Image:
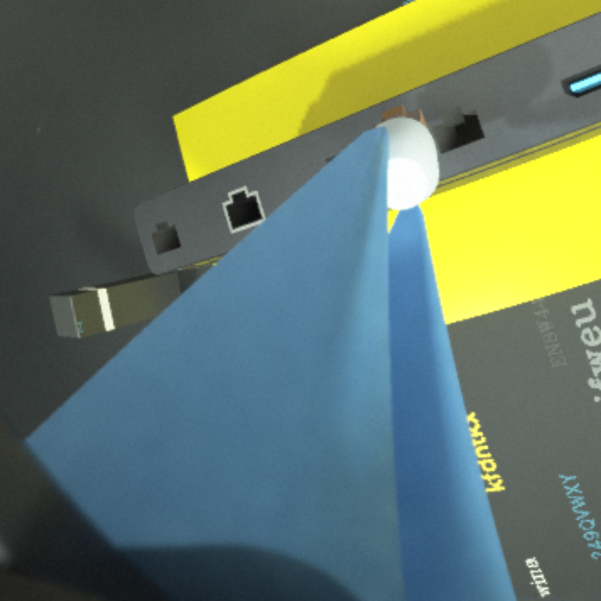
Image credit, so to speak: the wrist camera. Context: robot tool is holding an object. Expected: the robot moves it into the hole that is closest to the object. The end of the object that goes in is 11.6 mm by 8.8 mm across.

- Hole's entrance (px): (458, 132)
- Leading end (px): (401, 129)
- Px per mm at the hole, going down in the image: 4.2
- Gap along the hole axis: 9.9 mm
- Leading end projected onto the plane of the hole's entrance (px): (419, 128)
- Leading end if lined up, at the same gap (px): (442, 133)
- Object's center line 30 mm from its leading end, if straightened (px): (334, 130)
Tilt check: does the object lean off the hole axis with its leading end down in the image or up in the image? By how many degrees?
Up, 18°
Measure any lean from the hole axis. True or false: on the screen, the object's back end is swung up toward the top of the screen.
False
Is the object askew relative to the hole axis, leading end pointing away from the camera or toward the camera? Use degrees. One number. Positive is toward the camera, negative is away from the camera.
-24
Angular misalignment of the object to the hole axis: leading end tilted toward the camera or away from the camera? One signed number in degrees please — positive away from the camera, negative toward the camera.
24
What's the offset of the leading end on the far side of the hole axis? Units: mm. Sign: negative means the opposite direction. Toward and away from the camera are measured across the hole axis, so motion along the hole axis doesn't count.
10.2
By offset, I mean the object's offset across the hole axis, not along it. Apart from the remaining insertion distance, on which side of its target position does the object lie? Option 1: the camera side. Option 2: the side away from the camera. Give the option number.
2
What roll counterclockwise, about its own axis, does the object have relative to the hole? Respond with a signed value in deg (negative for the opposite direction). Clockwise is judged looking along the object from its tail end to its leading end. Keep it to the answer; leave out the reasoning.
-2
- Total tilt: 30°
